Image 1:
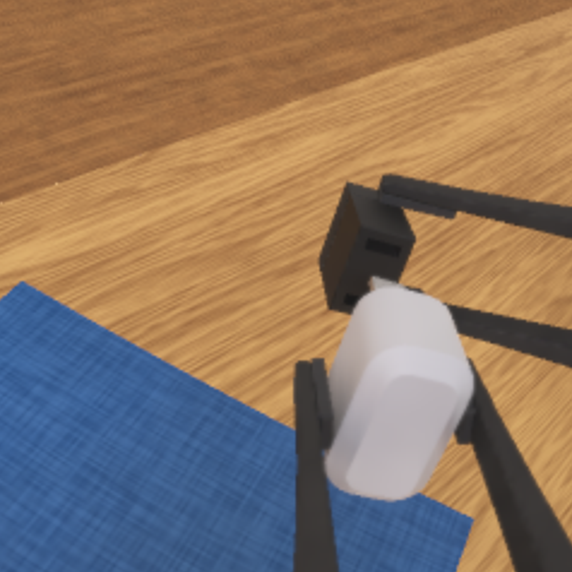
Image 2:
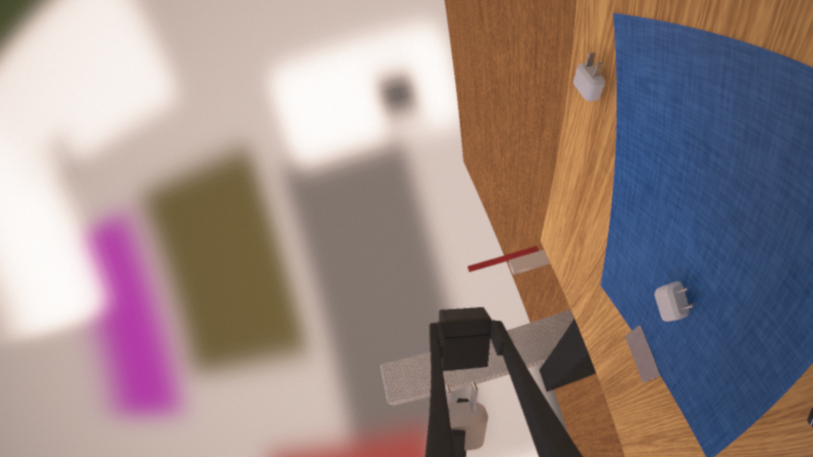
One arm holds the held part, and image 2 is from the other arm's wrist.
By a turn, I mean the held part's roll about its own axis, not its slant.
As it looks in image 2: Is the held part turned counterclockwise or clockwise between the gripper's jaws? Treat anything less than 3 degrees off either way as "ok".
Counterclockwise
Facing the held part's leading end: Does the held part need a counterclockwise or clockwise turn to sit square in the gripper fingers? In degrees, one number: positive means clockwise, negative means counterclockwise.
17
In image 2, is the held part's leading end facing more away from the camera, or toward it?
Toward
